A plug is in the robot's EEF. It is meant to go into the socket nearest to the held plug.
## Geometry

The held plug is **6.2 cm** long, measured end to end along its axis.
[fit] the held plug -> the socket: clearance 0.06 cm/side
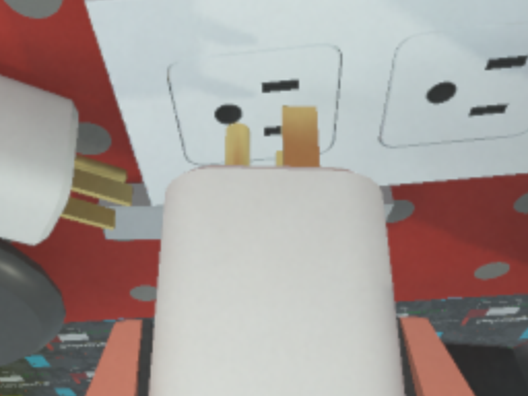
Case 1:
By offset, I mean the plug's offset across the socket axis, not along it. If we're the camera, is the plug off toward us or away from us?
toward us
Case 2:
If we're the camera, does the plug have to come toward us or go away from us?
away from us
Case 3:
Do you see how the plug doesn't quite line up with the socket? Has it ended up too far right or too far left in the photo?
It's ended up too far right.
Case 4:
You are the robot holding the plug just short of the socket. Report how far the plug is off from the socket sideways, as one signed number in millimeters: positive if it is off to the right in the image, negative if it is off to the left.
+2.1 mm
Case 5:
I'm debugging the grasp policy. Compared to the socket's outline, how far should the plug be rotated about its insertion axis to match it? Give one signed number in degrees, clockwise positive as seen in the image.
-6°
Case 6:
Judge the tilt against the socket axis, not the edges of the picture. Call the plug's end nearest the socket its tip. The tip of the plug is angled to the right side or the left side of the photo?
It is angled to the right side.
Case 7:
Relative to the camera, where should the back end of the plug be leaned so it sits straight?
Toward the camera
